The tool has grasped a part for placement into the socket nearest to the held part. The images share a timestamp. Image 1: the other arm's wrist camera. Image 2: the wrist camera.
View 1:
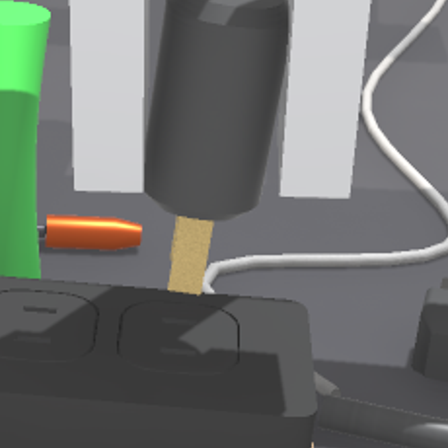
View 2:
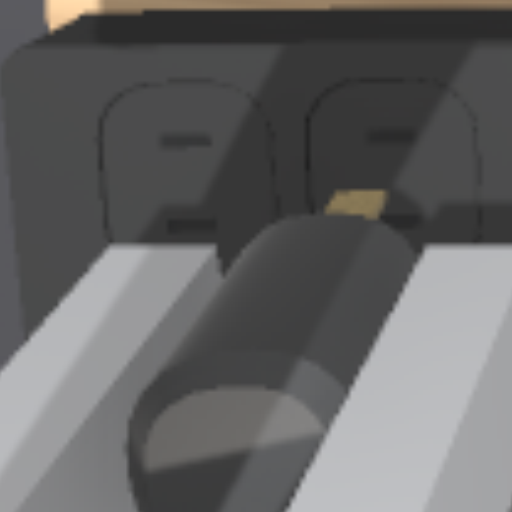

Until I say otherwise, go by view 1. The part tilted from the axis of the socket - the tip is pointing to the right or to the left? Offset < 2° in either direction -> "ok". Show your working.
Tip at (184, 276)
50 mm back along its center line: (227, 26)
If it were straight, that would be at (209, 22)
The difference has a component of 18.3 px to the right
At about 5.68 px/mm, that's 18.3 / 5.68 = 3.2 mm
Its rear end leans asin(3.2 / 50) = 4° that way, so its tip points to the left
=> left
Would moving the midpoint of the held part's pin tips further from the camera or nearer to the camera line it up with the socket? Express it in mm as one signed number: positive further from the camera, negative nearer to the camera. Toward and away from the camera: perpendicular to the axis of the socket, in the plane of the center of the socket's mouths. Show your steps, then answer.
View 1: tip at (184, 276), socket at (179, 336)
View 2: tip at (365, 239), socket at (393, 179)
Let g be the gap along the axis, d the offset away from view 1's camera, and s the offset to the right in view 1
s ≈ 0.0 mm
In view 1 it looks 11.6 mm out along the axis: 0.88 g + 0.47 d = 11.6
In view 2 it looks 8.4 mm out along the axis: 0.42 g - 0.73 d - 0.54 s = 8.4
Solving: g = 14.8 mm, d = -3.0 mm
=> 3.0
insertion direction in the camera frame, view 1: [-0.06, 0.86, 0.50]
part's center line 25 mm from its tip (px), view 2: (318, 326)
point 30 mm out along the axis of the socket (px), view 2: (328, 264)
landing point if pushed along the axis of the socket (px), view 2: (394, 199)
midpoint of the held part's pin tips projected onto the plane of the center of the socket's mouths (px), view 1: (178, 343)
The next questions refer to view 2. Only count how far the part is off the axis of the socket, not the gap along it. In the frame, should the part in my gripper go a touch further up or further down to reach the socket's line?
up
